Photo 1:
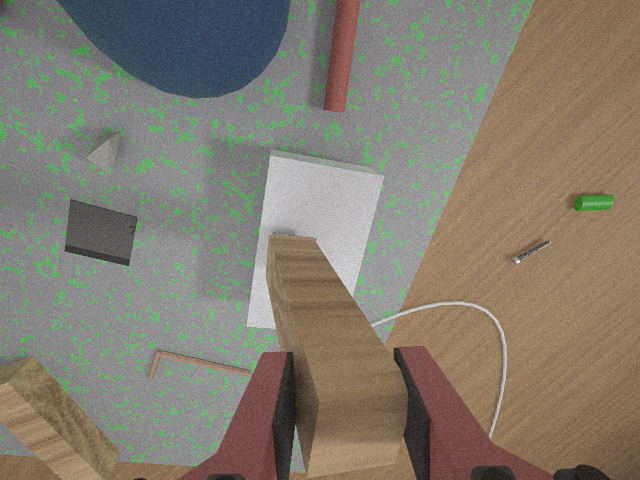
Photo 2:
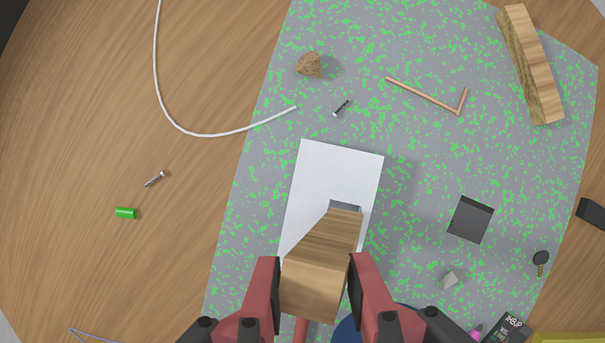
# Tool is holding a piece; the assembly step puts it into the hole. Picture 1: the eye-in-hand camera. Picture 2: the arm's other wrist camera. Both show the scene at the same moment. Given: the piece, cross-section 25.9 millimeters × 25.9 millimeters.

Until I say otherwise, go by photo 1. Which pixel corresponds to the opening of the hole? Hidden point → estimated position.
(291,255)

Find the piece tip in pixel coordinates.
(288,256)

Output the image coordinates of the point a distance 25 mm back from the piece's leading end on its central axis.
(296,275)

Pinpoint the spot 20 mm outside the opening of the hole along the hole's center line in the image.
(293,269)

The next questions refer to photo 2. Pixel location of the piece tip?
(344,226)

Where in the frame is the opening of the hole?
(342,218)

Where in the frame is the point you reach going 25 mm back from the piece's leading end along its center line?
(340,234)

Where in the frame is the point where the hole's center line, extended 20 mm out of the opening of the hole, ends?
(342,224)

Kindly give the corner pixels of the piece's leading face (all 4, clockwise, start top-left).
(331,207), (364,213), (357,245), (325,238)

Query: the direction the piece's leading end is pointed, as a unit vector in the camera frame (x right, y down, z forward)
[0.26, -0.07, 0.96]

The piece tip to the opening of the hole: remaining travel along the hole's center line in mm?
10.1 mm

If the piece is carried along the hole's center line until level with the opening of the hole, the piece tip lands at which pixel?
(344,223)

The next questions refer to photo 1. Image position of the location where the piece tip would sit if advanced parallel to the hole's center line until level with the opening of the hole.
(288,249)

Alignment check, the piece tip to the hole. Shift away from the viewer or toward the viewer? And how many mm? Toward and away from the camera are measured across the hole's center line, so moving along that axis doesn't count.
3.9 mm away

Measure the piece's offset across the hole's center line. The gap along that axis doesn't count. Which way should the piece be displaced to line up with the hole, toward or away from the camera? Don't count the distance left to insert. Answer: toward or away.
away

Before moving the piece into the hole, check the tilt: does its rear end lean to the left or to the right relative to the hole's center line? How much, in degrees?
6 degrees right

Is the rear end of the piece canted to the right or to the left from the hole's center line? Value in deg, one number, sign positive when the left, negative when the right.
-6

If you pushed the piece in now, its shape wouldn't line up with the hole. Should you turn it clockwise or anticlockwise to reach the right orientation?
Turn it clockwise.

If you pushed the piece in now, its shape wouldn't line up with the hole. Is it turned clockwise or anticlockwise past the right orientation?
It's turned anticlockwise past it.

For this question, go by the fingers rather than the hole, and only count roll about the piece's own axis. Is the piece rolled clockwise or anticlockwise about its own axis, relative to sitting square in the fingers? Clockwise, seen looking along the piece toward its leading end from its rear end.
Clockwise

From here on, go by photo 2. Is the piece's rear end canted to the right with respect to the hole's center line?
No

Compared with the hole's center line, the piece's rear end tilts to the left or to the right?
Left

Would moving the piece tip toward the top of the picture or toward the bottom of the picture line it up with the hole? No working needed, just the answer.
Up

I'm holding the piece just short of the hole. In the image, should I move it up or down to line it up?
up
